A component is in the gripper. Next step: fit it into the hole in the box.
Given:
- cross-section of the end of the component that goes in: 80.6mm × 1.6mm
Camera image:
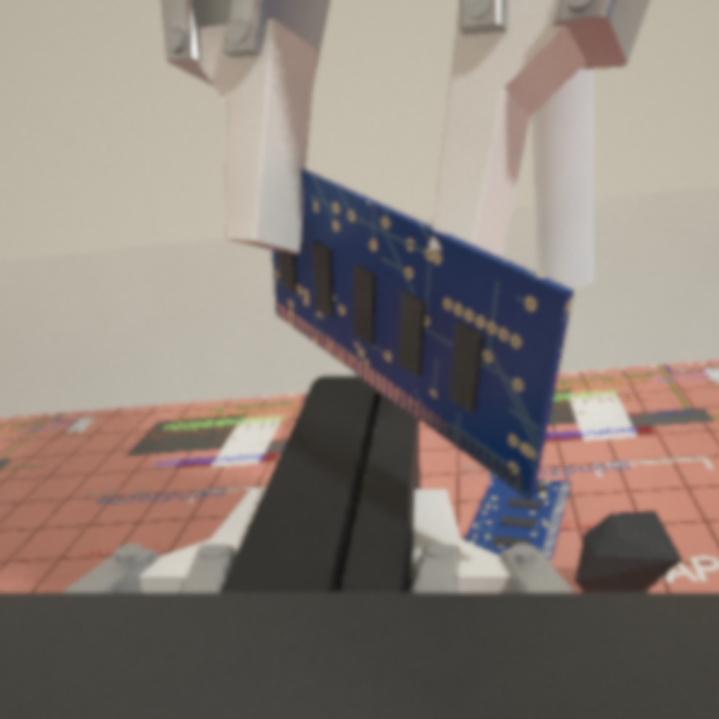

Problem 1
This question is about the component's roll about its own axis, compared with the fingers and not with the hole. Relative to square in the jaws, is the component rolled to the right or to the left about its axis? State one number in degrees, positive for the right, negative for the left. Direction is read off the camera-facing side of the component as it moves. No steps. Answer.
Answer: -23.5
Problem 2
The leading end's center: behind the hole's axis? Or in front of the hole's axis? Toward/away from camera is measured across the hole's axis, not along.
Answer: behind
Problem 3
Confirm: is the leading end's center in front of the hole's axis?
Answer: no
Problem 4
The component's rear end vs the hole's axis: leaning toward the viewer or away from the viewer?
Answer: toward
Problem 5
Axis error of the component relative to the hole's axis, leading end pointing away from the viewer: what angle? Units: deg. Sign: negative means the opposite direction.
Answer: 8.2
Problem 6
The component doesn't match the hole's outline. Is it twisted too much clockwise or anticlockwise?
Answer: anticlockwise
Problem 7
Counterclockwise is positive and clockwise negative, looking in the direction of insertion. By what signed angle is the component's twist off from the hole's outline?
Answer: +42.1°
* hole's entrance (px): (359, 475)
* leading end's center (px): (382, 390)
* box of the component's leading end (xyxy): [279, 317, 526, 495]
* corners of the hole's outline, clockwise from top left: (373, 394), (381, 394), (336, 611), (322, 611)
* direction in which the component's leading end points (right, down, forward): [-0.06, 0.83, 0.56]
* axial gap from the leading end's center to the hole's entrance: 1.68 cm
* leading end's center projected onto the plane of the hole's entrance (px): (384, 462)
